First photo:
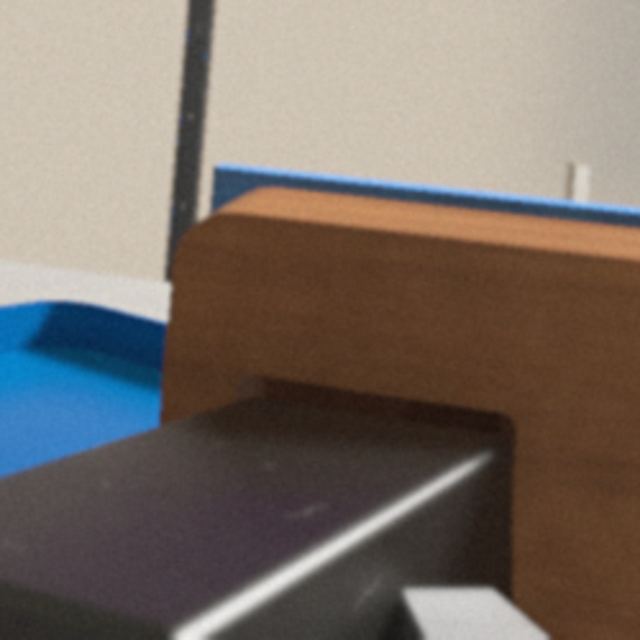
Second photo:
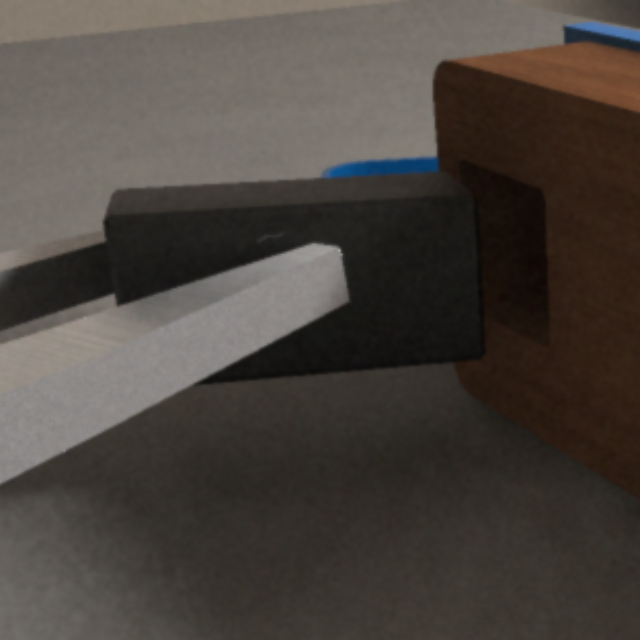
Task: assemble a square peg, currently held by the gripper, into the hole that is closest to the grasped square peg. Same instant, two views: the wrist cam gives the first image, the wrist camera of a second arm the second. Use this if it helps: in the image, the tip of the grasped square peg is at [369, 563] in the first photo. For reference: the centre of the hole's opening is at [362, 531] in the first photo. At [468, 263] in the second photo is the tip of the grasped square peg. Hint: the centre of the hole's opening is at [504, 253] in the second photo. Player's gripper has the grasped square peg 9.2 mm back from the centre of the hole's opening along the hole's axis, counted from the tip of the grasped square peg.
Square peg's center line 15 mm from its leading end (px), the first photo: [308, 603]
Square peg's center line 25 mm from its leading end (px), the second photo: [340, 272]
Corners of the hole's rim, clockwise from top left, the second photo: [458, 158], [544, 190], [550, 350], [468, 307]
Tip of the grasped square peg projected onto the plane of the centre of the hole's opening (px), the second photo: [507, 254]
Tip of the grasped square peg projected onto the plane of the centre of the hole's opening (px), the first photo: [374, 533]

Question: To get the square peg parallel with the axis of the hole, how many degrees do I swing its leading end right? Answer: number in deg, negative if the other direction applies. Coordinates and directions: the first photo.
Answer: -20

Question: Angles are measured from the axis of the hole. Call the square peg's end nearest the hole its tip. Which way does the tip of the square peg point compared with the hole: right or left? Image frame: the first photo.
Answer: Right

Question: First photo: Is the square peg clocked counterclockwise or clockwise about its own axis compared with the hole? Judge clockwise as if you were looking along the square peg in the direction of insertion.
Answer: Counterclockwise

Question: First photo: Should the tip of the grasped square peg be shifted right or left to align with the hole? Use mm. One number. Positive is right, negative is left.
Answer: -1.3

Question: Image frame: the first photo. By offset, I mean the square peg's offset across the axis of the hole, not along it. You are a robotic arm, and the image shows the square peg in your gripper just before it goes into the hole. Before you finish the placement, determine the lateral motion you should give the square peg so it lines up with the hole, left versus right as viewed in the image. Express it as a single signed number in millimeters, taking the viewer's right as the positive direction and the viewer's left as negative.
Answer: -1.3 mm
